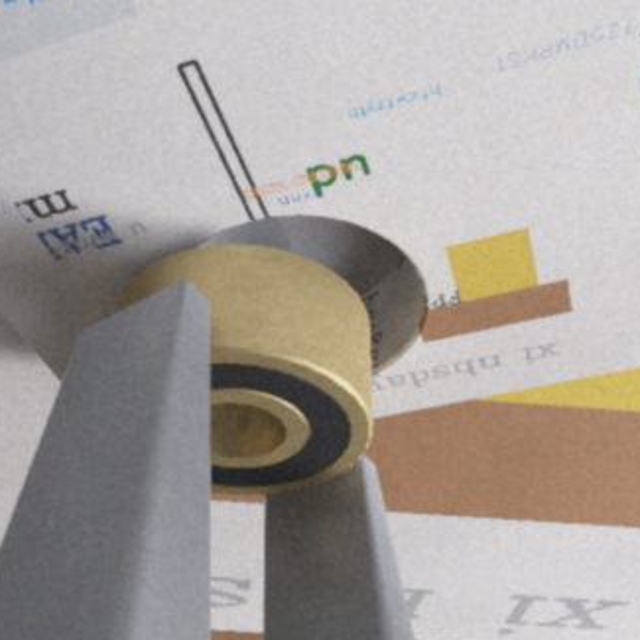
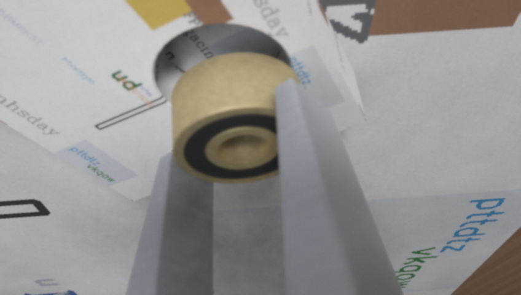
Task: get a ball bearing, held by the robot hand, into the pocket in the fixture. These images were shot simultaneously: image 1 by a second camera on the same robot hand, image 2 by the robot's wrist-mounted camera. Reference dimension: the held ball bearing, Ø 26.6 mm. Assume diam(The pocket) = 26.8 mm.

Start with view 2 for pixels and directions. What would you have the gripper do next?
Tilt the ball bearing's tail end 3° left, pivoting on its leading end. Shift the ball bearing 2.5 mm left and 5.1 mm to the near side. Then guide it straight in.
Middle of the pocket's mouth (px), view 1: (294, 314)
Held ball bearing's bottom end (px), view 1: (242, 331)
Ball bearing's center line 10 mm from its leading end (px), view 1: (236, 411)
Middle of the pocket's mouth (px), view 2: (223, 78)
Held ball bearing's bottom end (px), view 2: (237, 99)
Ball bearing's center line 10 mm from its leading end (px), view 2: (242, 140)
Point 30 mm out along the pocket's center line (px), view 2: (228, 217)
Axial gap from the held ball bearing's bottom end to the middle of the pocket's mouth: 1.0 mm
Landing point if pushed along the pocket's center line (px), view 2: (236, 95)
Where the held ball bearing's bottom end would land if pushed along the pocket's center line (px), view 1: (242, 324)
